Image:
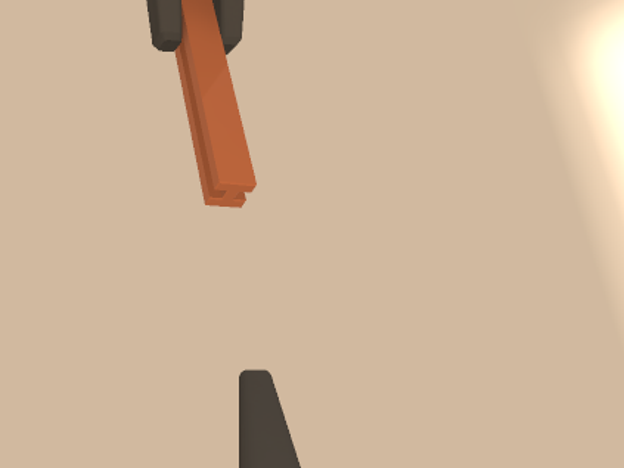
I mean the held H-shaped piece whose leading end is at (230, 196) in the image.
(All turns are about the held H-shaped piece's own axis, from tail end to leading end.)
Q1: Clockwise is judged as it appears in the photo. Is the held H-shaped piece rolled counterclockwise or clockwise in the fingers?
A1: clockwise
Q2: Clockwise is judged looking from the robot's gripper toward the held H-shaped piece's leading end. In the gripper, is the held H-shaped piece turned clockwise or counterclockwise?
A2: counterclockwise
